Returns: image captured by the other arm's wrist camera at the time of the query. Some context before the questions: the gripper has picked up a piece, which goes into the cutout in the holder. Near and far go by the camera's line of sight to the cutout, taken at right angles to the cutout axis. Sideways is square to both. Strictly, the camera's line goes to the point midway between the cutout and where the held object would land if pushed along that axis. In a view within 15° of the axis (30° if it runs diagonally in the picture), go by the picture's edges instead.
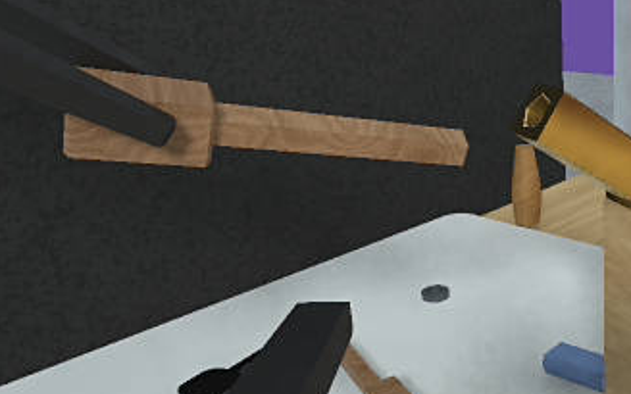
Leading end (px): [461, 149]
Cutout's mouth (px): [536, 110]
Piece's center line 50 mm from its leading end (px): [268, 130]
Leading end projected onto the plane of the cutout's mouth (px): [510, 177]
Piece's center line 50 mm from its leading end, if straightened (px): [293, 53]
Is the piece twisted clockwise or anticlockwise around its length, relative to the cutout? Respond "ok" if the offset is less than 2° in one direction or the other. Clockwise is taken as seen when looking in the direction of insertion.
Clockwise
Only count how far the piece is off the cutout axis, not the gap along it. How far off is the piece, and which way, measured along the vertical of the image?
20 mm toward the bottom
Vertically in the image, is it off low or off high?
Low
